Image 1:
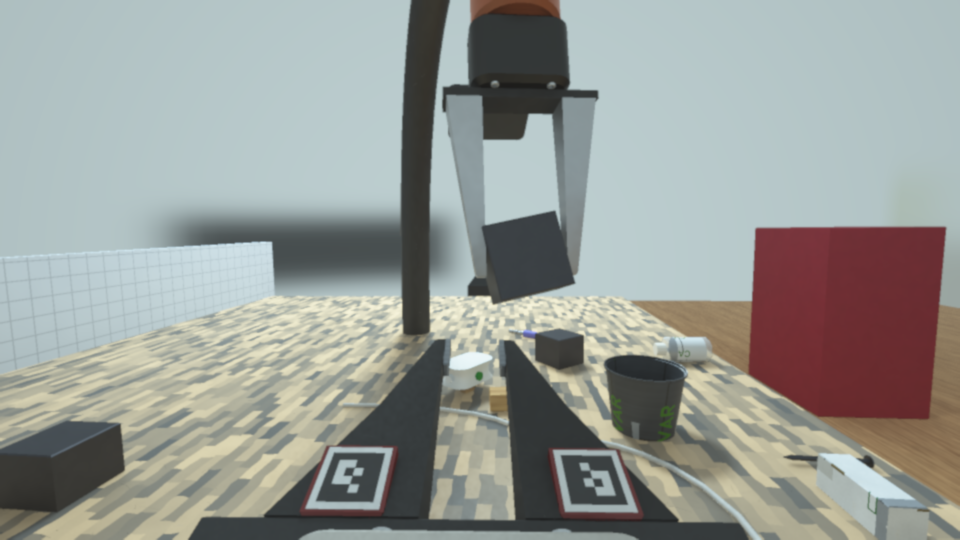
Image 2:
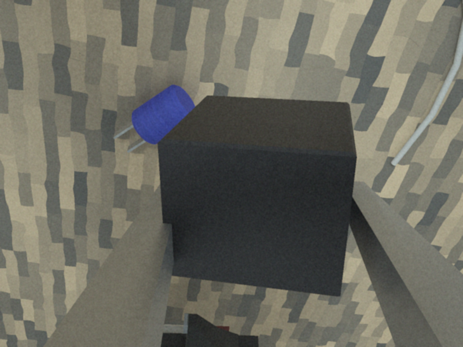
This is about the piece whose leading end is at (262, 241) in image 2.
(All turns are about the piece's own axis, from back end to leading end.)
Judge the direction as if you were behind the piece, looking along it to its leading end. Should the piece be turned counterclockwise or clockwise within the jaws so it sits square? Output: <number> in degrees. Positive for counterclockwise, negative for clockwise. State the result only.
12
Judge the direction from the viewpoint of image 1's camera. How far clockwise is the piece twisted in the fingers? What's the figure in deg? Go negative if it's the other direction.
-12
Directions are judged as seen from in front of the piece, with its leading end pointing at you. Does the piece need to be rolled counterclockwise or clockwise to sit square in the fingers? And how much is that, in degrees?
Clockwise, 12°
